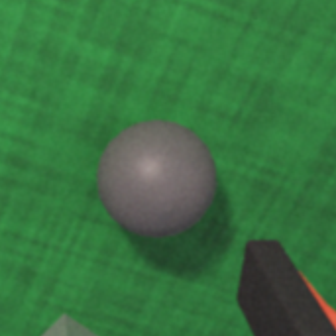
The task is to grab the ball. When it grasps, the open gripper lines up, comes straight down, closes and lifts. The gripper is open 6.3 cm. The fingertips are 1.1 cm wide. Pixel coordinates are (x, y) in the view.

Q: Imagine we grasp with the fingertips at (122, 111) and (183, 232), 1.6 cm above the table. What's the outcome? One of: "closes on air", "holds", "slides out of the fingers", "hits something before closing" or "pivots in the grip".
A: holds
